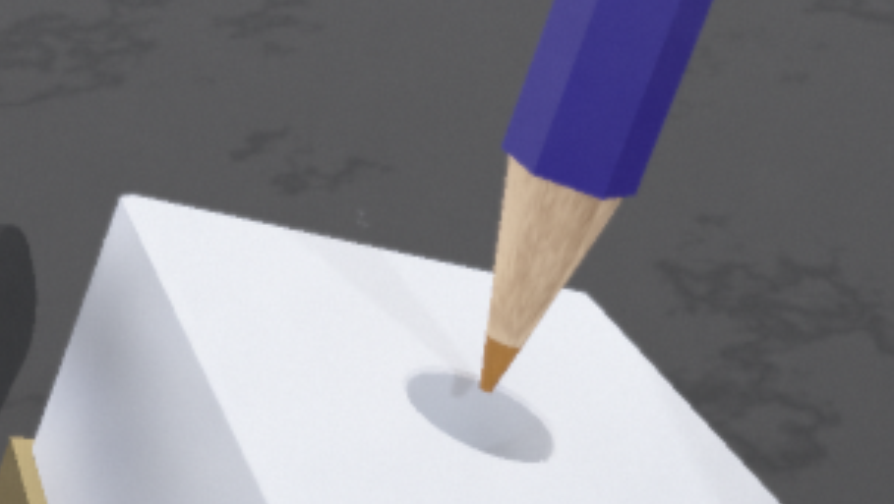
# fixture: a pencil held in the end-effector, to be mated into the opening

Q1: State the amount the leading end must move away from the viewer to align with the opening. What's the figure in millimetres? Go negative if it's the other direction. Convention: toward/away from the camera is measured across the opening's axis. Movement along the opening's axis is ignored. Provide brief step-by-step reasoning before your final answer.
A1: Leading end at (485, 389), opening at (482, 412)
Gap along the axis ≈ 0.2 mm
Pushed straight in, it lands at (484, 391)
Its miss has a component of 19.9 px away from the viewer
Scale that way ≈ 5.04 px/mm
Offset = 19.9 / 5.04 = 3.9 mm
So: -3.9
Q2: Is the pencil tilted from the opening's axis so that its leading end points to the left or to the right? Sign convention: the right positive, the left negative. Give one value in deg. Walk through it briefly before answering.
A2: Leading end at (485, 389)
20 mm back along its center line: (572, 161)
If it were straight, that would be at (590, 169)
The difference has a component of 19.7 px to the left
At about 13.24 px/mm, that's 19.7 / 13.24 = 1.5 mm
Its back end leans asin(1.5 / 20) = 4° that way, so its leading end points to the right
So: 4
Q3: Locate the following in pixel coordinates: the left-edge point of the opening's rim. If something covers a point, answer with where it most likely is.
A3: (409, 377)
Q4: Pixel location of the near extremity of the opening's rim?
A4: (468, 443)
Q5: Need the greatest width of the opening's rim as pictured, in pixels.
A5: 161 px
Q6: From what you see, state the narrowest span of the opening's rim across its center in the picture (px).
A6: 65 px
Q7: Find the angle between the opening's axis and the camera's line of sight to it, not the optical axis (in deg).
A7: 66°
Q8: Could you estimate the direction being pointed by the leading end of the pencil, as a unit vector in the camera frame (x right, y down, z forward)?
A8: [-0.33, 0.88, 0.34]
